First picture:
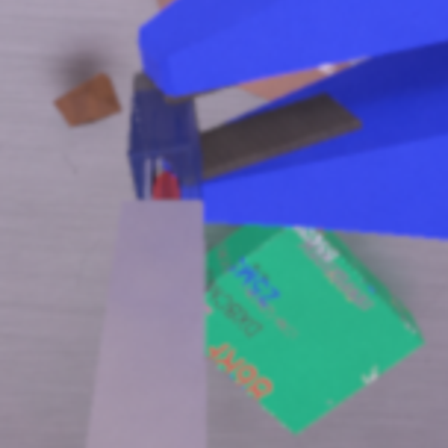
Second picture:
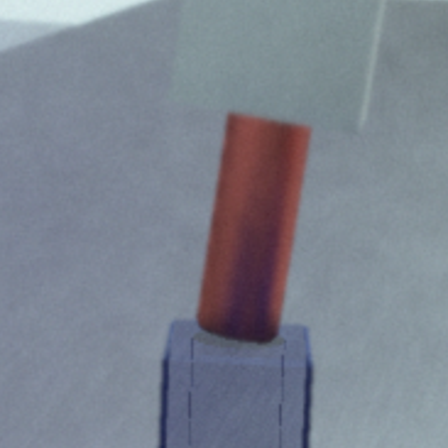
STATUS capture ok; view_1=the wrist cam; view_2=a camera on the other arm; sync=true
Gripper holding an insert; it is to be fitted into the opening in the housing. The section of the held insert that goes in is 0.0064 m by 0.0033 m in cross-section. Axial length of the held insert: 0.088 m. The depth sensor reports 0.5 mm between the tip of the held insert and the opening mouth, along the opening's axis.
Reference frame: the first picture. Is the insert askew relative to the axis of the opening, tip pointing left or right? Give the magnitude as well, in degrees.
Right, 0.9°
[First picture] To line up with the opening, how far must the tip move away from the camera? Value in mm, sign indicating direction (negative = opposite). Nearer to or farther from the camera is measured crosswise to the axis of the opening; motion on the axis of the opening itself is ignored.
-0.2
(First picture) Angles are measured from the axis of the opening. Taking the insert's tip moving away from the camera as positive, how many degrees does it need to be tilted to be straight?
-6.2°
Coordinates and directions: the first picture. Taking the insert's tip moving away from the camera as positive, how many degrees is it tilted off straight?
6.2°
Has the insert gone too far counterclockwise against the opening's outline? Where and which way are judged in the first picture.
No
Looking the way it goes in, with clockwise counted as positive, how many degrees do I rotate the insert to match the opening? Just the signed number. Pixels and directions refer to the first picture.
-9.5
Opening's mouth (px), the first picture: (165, 189)
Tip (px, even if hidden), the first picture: (166, 193)
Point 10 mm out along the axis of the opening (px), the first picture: (164, 233)
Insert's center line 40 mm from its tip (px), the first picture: (155, 373)
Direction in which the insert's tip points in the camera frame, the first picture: [0.03, -0.32, 0.95]
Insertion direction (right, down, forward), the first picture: [0.02, -0.42, 0.91]
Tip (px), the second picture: (235, 332)
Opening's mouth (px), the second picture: (238, 338)
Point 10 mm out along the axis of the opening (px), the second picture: (244, 207)
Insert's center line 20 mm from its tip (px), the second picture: (277, 70)
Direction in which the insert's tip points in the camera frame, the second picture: [-0.15, 0.99, 0.08]
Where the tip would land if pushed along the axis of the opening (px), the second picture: (235, 338)
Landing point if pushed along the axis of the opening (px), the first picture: (166, 191)
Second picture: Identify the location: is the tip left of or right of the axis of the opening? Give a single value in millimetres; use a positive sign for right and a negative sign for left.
-0.2
